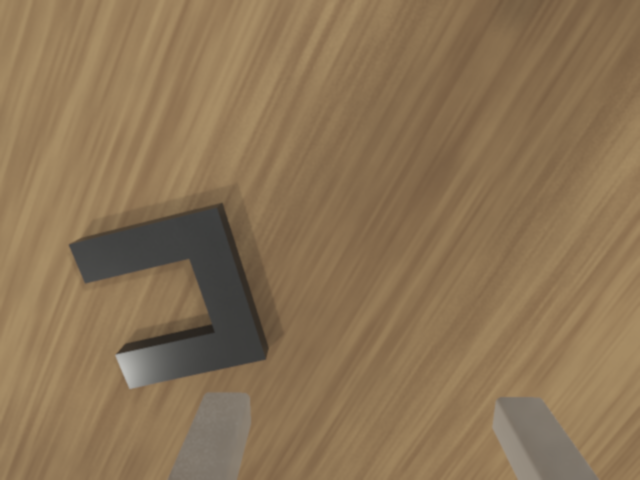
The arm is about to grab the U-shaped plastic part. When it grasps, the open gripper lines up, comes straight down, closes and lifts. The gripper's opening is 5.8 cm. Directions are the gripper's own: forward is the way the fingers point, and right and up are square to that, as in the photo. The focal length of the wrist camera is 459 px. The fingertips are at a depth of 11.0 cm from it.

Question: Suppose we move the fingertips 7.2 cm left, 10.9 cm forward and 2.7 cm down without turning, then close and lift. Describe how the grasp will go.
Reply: It's held firmly, and lifts cleanly.

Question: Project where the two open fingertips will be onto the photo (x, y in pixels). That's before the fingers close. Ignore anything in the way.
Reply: (143, 310) and (261, 311)
